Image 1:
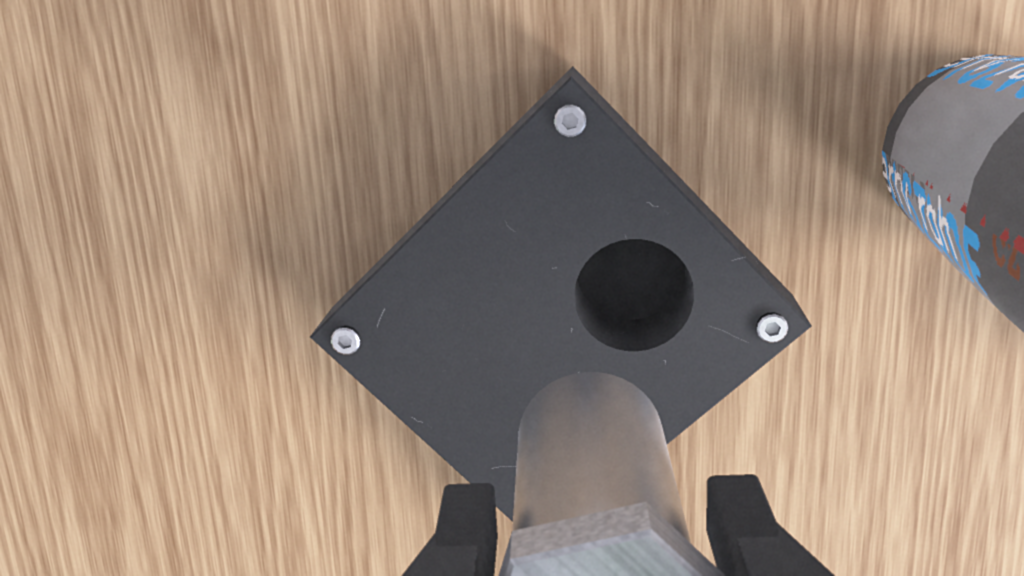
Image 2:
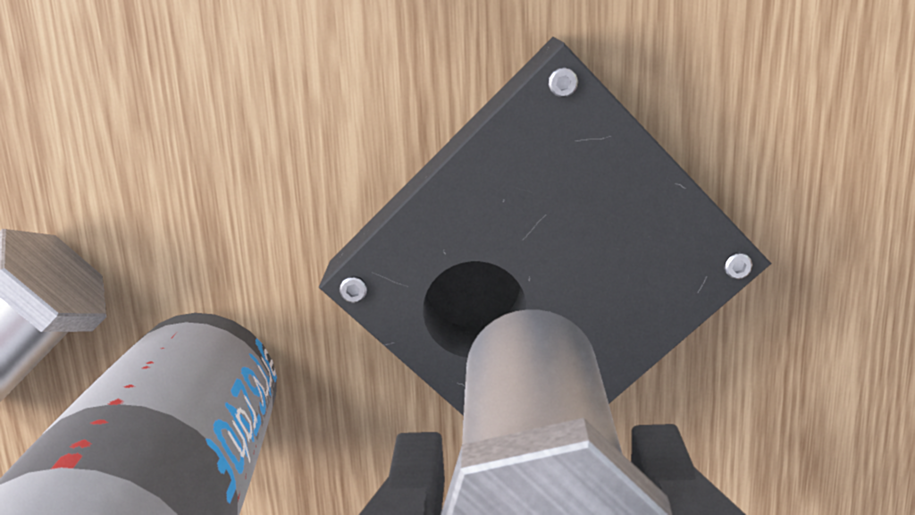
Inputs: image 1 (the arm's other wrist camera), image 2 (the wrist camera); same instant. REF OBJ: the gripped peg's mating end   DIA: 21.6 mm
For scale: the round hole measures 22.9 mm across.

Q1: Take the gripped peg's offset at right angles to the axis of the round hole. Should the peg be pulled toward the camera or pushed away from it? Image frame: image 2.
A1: pushed

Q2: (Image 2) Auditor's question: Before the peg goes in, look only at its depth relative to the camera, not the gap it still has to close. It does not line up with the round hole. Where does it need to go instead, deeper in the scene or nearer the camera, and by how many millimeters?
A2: Deeper in the scene, 6 mm

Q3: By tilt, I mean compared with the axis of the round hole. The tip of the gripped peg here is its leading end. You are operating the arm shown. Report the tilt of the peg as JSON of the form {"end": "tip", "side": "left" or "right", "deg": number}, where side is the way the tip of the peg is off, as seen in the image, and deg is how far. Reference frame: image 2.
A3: {"end": "tip", "side": "right", "deg": 2}

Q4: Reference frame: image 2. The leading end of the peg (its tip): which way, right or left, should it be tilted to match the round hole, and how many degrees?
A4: Left, 2°
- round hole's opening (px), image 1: [633, 296]
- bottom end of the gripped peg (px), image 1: [590, 438]
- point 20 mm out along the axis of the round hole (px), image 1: [638, 333]
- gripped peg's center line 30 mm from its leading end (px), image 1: [600, 553]
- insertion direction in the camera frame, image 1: [0.08, -0.32, 0.95]
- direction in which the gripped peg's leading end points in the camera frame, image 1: [0.04, -0.31, 0.95]
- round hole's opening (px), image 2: [474, 310]
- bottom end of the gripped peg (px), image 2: [531, 369]
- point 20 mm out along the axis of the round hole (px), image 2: [477, 347]
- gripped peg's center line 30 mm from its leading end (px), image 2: [541, 468]
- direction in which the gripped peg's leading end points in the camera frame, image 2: [0.04, -0.31, 0.95]
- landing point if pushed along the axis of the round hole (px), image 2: [512, 279]
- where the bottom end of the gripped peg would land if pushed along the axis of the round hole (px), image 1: [590, 330]
